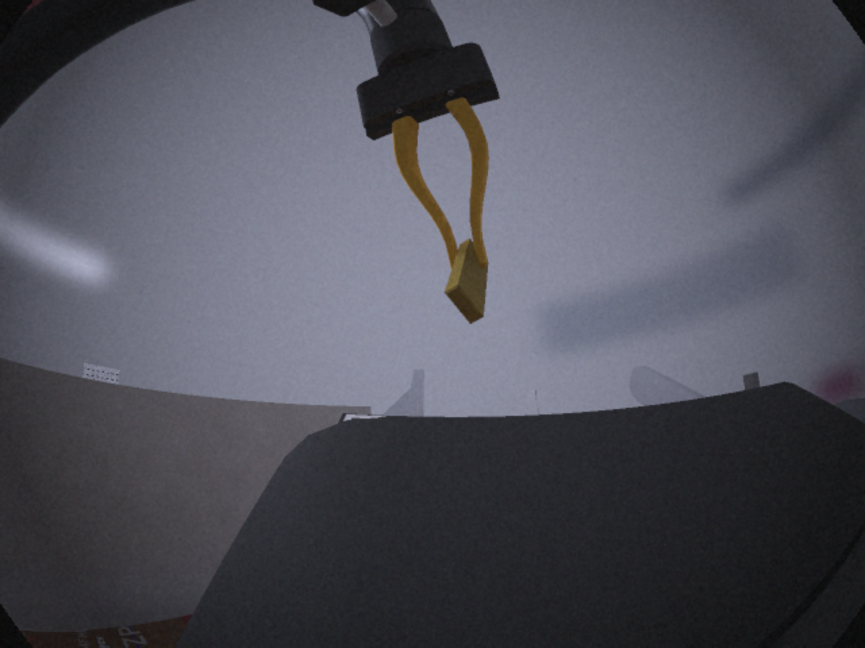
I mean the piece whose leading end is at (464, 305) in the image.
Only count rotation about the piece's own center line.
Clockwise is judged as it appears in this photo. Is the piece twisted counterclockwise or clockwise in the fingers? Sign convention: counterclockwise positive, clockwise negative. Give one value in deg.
20
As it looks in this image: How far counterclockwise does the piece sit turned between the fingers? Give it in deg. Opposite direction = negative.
20
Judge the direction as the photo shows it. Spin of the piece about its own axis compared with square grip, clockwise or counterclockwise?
counterclockwise
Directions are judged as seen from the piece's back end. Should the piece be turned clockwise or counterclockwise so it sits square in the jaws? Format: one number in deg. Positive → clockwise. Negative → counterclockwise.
-20
